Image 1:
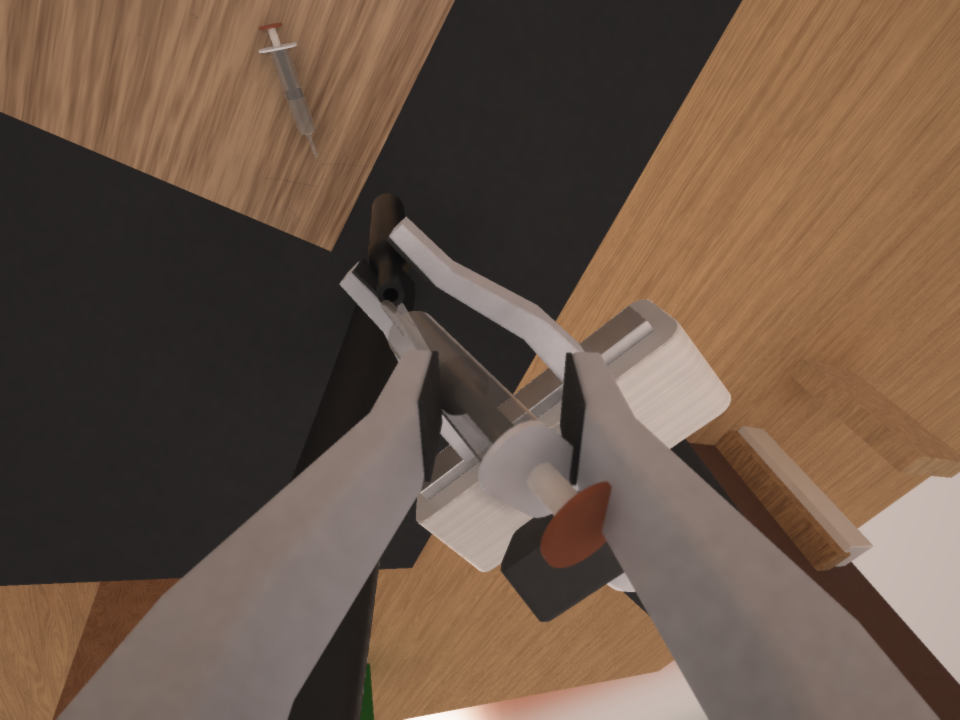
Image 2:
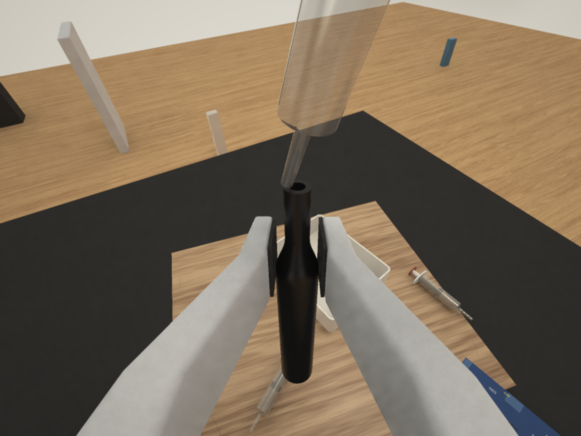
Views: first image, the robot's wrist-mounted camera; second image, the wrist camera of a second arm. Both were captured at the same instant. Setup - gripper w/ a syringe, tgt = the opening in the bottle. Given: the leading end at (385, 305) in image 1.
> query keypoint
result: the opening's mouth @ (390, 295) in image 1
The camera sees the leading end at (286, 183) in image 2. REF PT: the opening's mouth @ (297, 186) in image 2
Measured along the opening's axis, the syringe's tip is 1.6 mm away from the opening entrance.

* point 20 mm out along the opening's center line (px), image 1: (391, 320)
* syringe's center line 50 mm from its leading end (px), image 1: (450, 376)
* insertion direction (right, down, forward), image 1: [-0.17, -0.52, 0.84]
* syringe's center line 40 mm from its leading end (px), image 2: (328, 49)
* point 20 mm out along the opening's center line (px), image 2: (297, 124)
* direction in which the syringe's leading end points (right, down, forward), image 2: [-0.23, 0.62, 0.75]
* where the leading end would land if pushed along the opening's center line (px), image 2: (286, 187)
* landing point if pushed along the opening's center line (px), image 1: (385, 303)
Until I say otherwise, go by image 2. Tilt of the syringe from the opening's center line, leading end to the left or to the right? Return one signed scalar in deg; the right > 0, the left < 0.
-14
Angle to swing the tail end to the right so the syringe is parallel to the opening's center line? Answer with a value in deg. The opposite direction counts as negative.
-14
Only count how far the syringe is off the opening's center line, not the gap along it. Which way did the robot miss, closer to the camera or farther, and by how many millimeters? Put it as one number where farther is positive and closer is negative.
-0.8 mm
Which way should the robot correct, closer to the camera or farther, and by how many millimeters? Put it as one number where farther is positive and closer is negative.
+0.8 mm
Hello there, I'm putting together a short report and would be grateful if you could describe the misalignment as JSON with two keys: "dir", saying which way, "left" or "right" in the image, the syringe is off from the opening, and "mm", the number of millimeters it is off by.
{"dir": "left", "mm": 3.4}
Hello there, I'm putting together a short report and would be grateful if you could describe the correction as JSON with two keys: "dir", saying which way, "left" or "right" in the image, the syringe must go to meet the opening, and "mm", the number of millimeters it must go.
{"dir": "right", "mm": 3.4}
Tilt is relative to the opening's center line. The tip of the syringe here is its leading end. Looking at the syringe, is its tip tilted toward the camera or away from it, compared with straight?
away
